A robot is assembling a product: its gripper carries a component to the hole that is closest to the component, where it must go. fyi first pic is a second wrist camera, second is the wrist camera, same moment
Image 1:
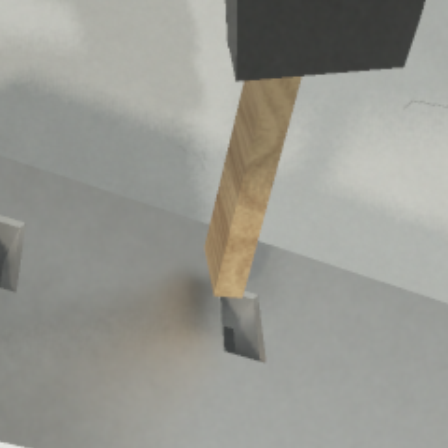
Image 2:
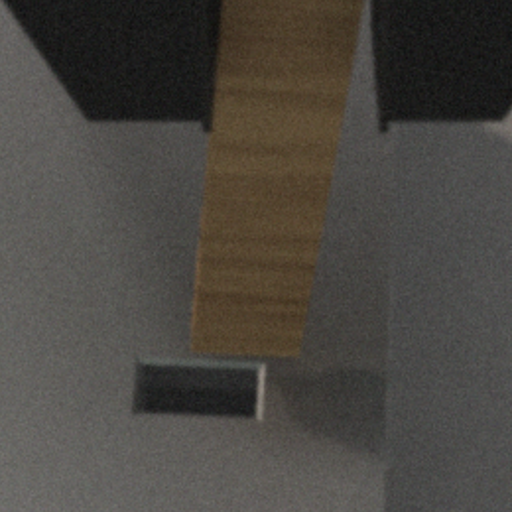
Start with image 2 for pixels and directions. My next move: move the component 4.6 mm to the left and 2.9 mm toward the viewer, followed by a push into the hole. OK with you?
Not yet. Tilt the component's back end 8° to the left and 13° toward the viewer, pivoting on its tip. Twist it 3° clockwise, as seen from its back end. Then make that move, and guide it straight in.
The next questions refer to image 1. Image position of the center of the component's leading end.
(222, 274)
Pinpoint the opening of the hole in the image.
(241, 321)
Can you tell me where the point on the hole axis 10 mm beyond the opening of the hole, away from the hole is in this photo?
(279, 264)
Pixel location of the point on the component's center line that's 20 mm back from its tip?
(258, 131)
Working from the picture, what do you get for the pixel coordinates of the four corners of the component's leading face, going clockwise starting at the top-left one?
(203, 250), (230, 252), (241, 300), (213, 298)
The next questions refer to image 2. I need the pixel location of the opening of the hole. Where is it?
(198, 388)
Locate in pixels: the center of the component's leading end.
(244, 340)
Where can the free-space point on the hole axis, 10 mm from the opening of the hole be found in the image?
(191, 346)
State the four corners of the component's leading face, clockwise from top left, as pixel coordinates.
(192, 322), (297, 327), (298, 359), (190, 354)
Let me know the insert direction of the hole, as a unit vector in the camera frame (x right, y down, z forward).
[0.00, 0.38, 0.92]
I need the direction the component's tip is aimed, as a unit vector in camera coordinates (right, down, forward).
[-0.10, 0.58, 0.80]
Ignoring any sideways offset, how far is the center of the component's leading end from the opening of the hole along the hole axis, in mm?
2.8 mm
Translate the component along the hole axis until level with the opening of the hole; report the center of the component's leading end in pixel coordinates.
(245, 352)
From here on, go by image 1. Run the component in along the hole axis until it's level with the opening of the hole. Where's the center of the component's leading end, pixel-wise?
(212, 290)
